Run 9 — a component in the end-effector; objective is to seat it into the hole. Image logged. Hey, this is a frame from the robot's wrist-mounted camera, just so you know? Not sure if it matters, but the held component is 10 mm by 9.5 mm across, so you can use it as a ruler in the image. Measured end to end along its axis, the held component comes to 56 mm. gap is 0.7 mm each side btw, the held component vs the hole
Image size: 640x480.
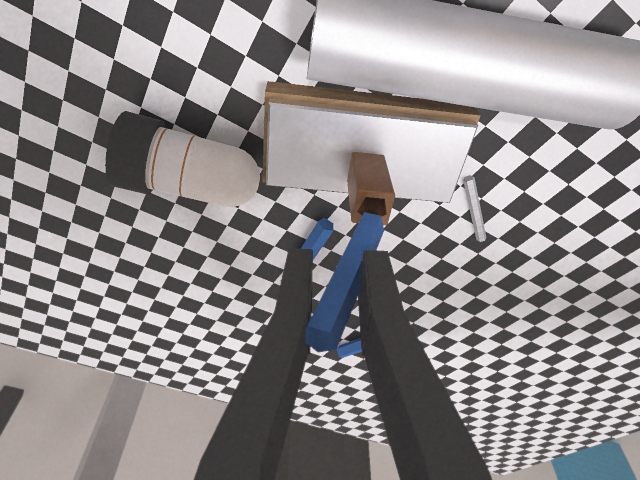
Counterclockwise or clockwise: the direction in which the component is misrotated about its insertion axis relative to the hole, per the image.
counterclockwise
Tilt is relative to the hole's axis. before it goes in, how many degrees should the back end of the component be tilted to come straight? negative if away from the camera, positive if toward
-6°
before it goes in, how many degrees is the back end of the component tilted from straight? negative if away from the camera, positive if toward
+6°
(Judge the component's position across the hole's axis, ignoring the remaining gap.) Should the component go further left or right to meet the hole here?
right
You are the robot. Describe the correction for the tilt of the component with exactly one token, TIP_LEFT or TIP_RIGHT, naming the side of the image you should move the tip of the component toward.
TIP_LEFT
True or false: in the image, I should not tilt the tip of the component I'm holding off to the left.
False
